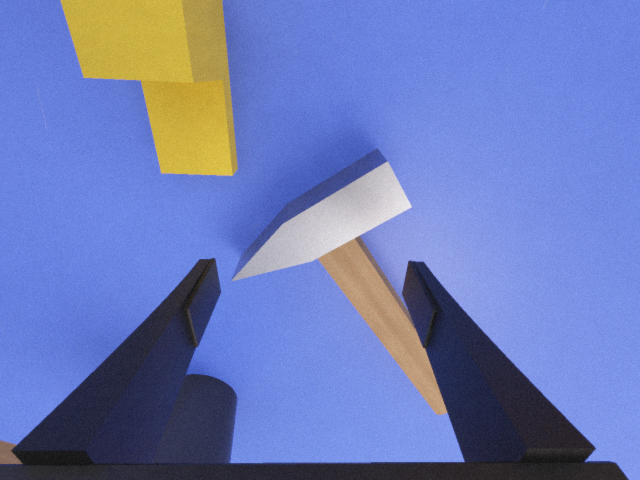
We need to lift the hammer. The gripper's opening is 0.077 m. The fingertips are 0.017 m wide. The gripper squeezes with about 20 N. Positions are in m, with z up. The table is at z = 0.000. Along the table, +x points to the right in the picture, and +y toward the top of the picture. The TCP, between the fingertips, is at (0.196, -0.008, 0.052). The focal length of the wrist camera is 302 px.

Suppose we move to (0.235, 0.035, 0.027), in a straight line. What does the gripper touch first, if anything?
Nothing

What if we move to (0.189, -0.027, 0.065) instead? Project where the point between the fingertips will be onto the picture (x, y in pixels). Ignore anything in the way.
(296, 333)

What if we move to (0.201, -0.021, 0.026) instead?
(323, 267)

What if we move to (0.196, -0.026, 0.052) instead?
(312, 308)

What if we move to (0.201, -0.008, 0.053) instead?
(323, 277)

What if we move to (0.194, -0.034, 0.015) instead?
(309, 274)

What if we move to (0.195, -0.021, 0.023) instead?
(311, 263)
